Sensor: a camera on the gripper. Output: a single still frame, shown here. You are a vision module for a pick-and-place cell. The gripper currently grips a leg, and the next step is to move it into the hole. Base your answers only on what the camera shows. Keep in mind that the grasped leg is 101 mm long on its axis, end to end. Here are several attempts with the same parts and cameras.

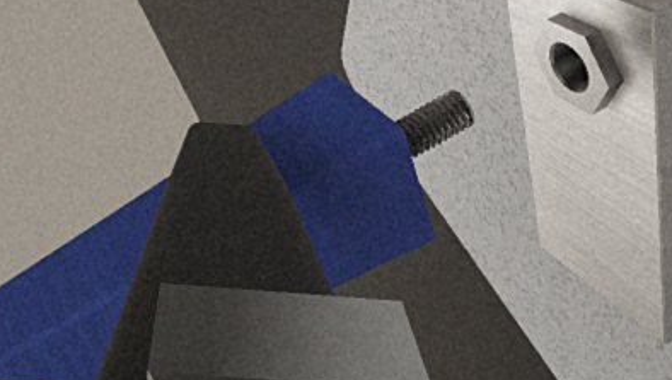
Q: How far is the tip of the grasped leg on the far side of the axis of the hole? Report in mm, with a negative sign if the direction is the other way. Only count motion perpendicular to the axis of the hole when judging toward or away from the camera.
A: 5.3
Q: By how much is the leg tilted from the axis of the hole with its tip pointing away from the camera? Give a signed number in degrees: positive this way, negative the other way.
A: -2
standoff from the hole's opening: 19.2 mm

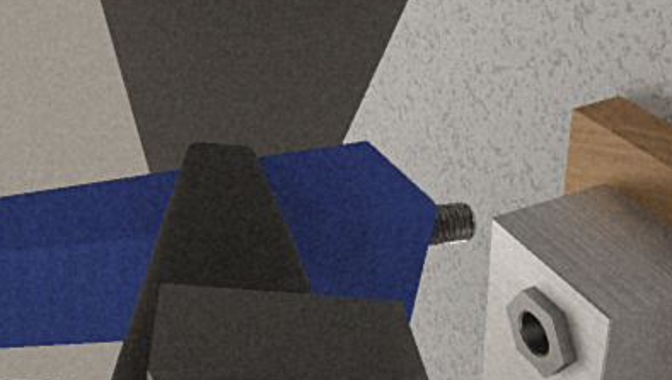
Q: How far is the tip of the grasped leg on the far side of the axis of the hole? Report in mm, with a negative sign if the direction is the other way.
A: -19.3
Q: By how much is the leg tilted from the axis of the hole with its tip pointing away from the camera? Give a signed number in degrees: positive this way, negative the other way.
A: 9
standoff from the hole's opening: 15.1 mm

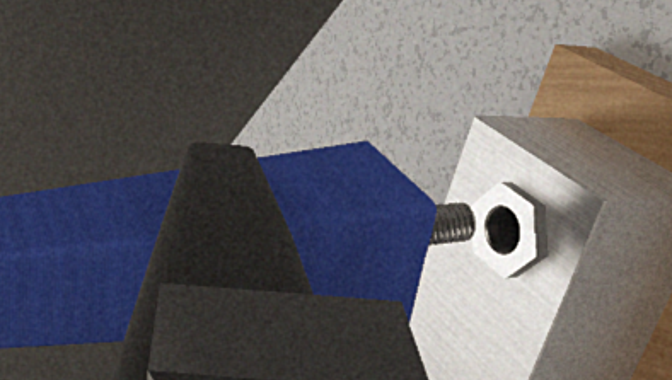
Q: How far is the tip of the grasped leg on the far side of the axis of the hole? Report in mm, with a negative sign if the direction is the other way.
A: -0.9
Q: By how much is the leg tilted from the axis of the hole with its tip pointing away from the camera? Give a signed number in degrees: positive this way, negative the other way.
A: -7
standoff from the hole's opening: 10.2 mm

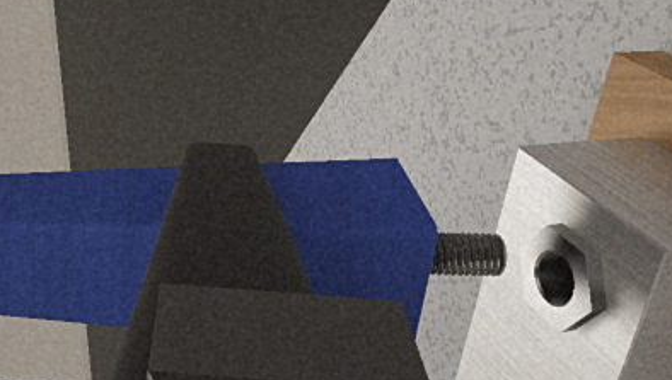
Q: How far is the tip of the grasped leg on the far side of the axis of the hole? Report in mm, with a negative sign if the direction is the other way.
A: 3.7
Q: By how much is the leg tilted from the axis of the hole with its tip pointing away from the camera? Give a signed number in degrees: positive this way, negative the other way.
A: -12
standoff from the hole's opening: 7.9 mm
